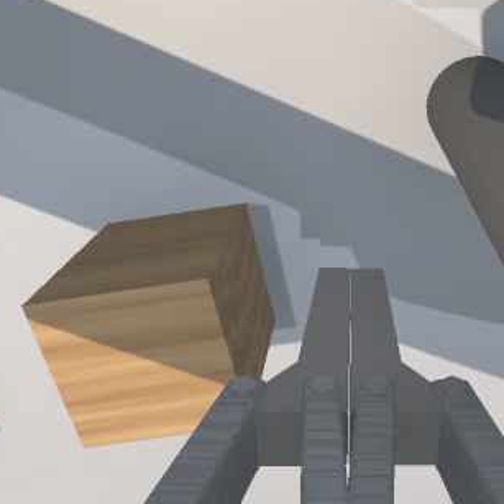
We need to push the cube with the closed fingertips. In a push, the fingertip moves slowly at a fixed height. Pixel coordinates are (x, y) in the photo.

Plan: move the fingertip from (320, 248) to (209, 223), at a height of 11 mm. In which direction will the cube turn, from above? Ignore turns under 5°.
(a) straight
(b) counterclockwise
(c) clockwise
b
